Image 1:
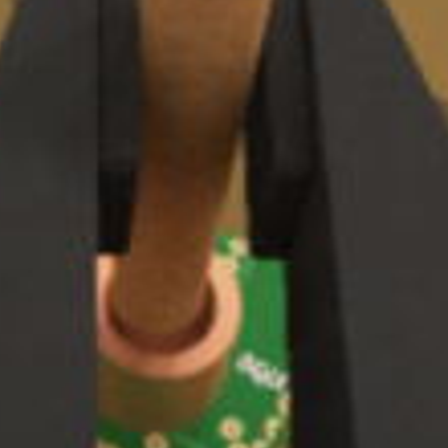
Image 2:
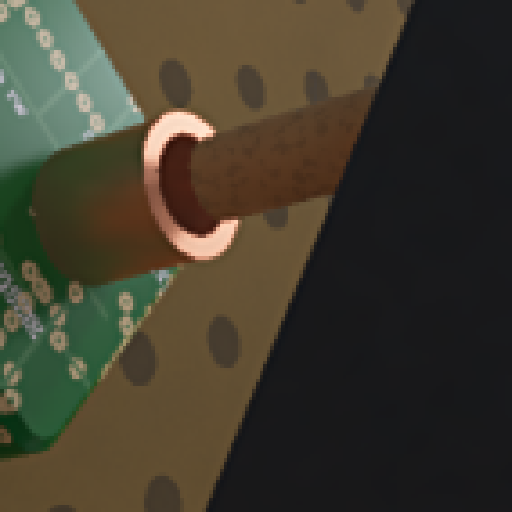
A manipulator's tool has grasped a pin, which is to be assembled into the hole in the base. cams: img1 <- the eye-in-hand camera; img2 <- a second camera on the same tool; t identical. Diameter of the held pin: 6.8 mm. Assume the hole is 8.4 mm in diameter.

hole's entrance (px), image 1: [160, 302]
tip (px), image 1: [156, 291]
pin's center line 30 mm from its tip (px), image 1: [193, 71]
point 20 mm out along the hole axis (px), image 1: [183, 171]
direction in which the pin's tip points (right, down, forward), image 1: [0.00, 0.54, 0.84]
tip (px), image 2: [218, 178]
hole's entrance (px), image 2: [193, 184]
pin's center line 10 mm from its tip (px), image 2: [325, 147]
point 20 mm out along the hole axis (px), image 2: [410, 121]
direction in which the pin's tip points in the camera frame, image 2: [-0.84, 0.26, 0.47]
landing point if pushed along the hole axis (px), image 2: [188, 187]
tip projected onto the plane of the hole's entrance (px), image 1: [153, 308]
